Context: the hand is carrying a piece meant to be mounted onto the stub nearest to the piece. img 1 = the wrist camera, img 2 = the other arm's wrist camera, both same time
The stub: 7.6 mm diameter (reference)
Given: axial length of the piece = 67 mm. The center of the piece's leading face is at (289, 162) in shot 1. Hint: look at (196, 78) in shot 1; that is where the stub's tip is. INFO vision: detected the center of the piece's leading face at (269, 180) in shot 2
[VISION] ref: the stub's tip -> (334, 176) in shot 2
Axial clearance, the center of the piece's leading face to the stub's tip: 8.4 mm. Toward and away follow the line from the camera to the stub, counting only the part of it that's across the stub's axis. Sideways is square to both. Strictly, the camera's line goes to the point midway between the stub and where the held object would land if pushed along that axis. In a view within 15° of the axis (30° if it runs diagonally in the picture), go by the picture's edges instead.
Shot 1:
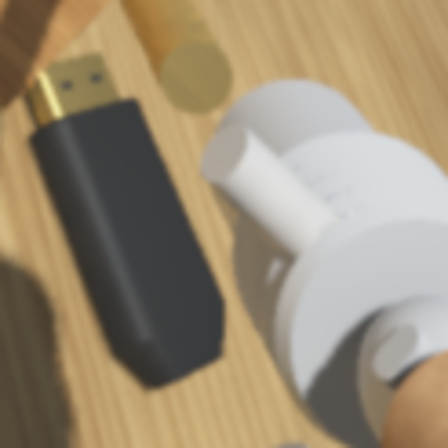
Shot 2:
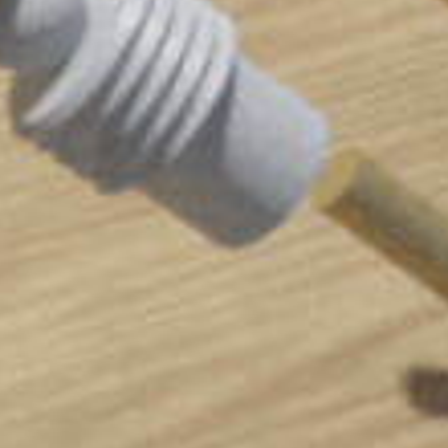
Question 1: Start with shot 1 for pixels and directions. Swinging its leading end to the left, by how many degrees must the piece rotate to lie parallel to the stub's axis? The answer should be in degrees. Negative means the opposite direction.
-2

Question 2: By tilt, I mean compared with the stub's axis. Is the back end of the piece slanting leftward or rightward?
It slants rightward.

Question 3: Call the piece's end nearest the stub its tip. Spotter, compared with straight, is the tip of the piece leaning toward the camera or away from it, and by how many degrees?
Toward the camera, 2°

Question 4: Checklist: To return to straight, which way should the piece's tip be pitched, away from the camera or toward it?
The tip should be pitched 2° away from the camera.

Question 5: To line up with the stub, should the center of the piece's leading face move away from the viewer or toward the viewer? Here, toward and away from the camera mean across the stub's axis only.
Toward

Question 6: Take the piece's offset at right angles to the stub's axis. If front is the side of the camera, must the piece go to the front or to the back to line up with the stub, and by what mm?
To the front, 6.9 mm.
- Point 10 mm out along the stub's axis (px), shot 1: (223, 128)
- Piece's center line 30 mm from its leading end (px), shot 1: (441, 383)
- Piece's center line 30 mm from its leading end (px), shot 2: (30, 13)
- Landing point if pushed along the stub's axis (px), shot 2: (333, 227)
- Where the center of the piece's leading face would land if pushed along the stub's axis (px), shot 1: (263, 118)

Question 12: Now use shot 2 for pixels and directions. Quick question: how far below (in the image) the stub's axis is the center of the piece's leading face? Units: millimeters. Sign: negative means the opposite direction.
4.1

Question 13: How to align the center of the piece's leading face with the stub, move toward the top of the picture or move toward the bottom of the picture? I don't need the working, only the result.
Up
